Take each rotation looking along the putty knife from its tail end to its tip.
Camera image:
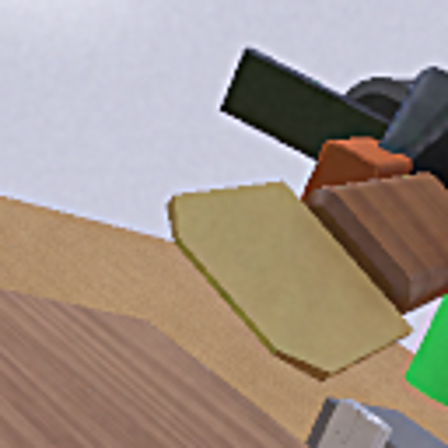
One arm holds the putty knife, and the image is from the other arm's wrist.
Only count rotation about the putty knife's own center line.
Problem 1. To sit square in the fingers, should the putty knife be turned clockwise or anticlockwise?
Clockwise
